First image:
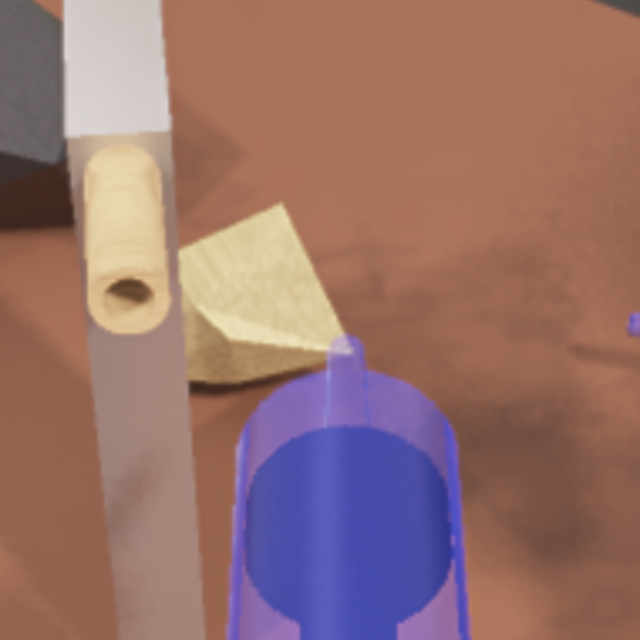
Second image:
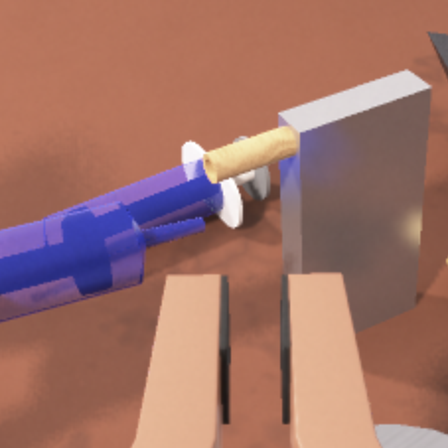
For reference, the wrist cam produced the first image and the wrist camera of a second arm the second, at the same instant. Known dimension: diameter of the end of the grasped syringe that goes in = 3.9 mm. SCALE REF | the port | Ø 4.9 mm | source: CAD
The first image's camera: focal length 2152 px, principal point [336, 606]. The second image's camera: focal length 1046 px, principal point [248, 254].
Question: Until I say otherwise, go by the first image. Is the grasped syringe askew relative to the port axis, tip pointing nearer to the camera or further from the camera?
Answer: further
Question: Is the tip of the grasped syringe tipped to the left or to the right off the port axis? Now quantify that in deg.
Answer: right, 6°
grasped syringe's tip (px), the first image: [346, 350]
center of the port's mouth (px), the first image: [128, 300]
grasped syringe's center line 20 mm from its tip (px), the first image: [347, 485]
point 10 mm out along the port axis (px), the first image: [132, 363]
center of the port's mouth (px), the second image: [210, 168]
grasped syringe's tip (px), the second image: [202, 224]
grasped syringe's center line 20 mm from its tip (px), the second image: [114, 247]
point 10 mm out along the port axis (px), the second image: [171, 182]
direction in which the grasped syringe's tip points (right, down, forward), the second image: [0.92, -0.25, 0.30]
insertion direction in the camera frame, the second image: [0.88, -0.34, 0.34]
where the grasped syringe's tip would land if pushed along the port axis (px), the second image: [248, 207]
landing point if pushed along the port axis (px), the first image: [333, 278]
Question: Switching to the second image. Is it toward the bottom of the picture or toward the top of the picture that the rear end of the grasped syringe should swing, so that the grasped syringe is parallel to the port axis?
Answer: down
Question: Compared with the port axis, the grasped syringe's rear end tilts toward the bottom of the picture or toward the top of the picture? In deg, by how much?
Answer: up, 5°
